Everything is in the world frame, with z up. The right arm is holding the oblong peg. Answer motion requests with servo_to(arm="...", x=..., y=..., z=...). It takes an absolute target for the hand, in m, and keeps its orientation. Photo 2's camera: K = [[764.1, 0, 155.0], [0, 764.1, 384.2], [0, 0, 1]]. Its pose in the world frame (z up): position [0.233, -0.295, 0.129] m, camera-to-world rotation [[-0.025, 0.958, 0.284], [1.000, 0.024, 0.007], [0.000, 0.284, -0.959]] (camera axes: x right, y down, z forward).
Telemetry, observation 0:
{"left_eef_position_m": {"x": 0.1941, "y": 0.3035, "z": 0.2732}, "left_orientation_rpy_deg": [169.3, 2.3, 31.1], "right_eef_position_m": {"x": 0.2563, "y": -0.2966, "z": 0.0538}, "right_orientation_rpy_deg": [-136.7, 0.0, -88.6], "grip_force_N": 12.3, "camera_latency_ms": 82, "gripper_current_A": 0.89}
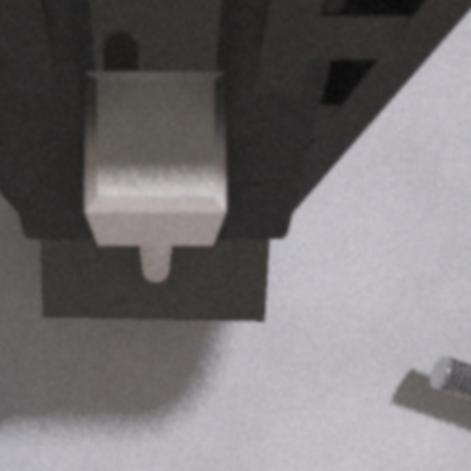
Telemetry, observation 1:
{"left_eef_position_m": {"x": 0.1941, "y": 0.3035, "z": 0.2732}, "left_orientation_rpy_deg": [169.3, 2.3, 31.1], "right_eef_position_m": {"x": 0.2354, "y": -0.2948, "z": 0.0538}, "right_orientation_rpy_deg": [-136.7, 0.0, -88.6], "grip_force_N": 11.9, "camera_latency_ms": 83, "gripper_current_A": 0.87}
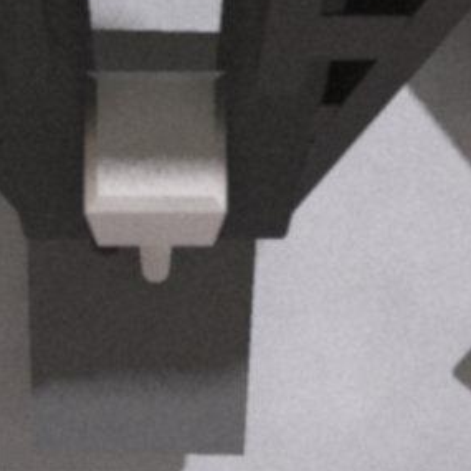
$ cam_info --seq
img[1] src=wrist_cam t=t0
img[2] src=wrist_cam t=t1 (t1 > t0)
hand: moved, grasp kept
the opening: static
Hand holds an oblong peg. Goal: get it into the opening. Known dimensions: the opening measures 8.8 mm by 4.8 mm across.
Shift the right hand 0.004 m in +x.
servo_to(arm="right", x=0.2394, y=-0.2948, z=0.0538)
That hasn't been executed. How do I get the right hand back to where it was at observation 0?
servo_to(arm="right", x=0.2563, y=-0.2966, z=0.0538)
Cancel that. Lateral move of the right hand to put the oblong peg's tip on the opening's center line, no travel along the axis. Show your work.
Now at {"x": 0.2354, "y": -0.2948, "z": 0.0538}
Move by {"x": -0.0038, "y": -0.0072, "z": 0.0000}
x: 0.2354 - 0.0038 = 0.2316
y: -0.2948 - 0.0072 = -0.3020
z: 0.0538 + 0.0000 = 0.0538
=> servo_to(arm="right", x=0.2316, y=-0.3020, z=0.0538)
